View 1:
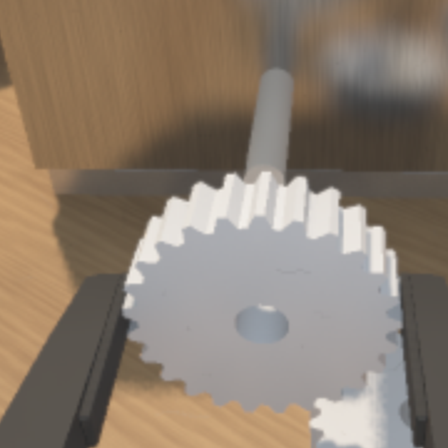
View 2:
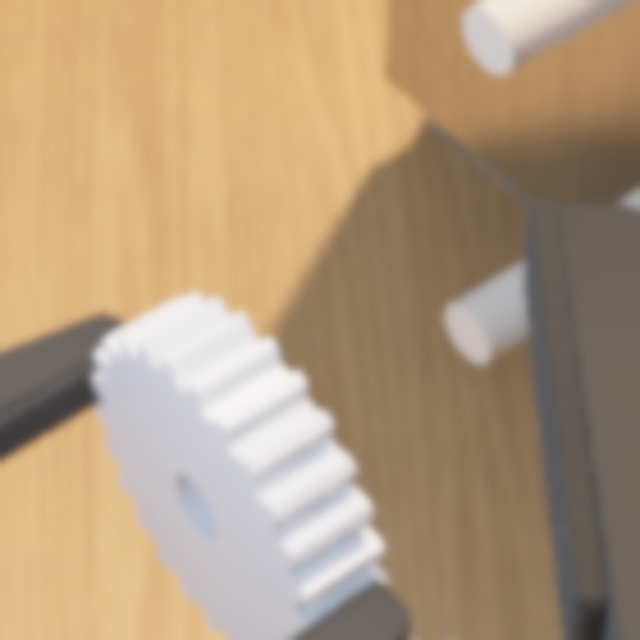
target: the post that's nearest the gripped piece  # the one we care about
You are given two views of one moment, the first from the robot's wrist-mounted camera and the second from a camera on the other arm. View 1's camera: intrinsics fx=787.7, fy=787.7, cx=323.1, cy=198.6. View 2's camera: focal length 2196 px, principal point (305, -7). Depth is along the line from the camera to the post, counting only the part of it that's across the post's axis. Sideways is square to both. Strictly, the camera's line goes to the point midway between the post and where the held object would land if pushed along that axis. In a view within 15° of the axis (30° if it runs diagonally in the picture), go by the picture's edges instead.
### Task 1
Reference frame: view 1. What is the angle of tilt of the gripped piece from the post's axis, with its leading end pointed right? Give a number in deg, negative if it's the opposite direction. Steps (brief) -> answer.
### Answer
Leading end at (267, 278)
10 mm back along its center line: (263, 316)
If it were straight, that would be at (264, 316)
The difference has a component of 0.9 px left
At about 5.46 px/mm, that's 0.9 / 5.46 = 0.2 mm
Its back end leans asin(0.2 / 10) = 1° that way, so its leading end points right
Answer: 1

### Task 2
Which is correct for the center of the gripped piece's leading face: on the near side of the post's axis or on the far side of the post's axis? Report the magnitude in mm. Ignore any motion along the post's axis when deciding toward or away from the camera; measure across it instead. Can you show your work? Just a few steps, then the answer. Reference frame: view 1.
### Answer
View 1: leading end at (267, 278), post at (264, 181)
View 2: leading end at (270, 462), post at (467, 334)
Let g be the gap along the axis, d the offset away from view 1's camera, and s the offset to the right in view 1
s ≈ 3.2 mm
In view 1 it looks 18.6 mm out along the axis: 0.59 g + 0.81 d - 0.01 s = 18.6
In view 2 it looks 31.8 mm out along the axis: 0.89 g + 0.42 d - 0.19 s = 31.8
Solving: g = 38.9 mm, d = -5.4 mm
Answer: 5.4 mm to the near side
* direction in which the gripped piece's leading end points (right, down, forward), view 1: [0.03, -0.60, 0.80]
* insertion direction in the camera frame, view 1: [0.02, -0.60, 0.80]
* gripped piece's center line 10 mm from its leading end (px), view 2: (210, 499)
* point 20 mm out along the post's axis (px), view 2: (361, 400)
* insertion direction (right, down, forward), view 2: [0.79, -0.40, 0.47]
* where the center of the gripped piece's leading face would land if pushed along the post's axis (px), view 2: (486, 327)
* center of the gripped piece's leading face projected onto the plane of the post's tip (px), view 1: (279, 164)

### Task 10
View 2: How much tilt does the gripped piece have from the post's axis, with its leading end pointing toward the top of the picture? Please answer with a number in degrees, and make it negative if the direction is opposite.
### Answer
-1
